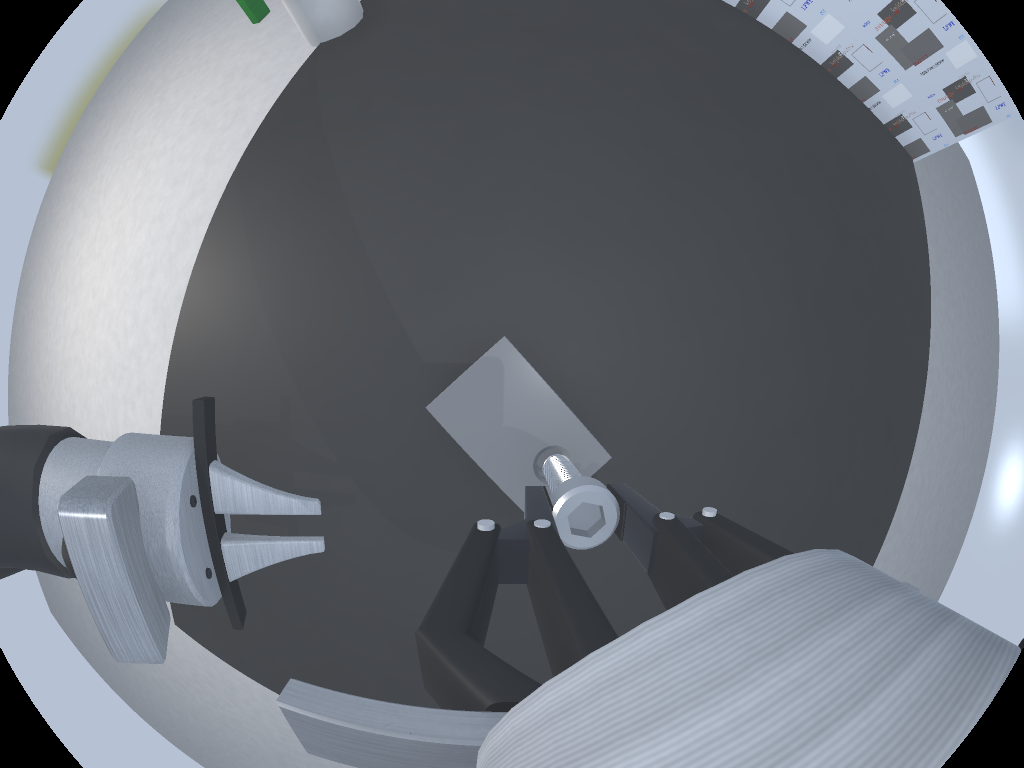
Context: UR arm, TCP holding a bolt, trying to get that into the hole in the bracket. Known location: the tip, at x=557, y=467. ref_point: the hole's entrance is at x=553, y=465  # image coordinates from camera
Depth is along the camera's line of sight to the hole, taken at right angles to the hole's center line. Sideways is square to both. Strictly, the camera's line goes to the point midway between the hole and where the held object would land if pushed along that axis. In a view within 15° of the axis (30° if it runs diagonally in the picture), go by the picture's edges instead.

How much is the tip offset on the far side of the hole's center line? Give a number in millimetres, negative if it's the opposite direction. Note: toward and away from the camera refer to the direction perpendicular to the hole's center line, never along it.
1.8

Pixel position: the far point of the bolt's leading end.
x=563, y=479

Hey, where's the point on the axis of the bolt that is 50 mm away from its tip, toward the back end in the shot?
x=576, y=501

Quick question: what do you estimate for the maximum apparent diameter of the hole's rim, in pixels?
33 px

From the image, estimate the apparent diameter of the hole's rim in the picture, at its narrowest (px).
31 px

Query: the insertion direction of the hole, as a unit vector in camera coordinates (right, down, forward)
[-0.03, -0.04, 1.00]

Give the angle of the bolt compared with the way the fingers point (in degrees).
0.0°

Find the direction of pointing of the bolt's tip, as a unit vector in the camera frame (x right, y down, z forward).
[-0.03, -0.04, 1.00]

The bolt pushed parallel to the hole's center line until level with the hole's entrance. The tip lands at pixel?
x=556, y=467
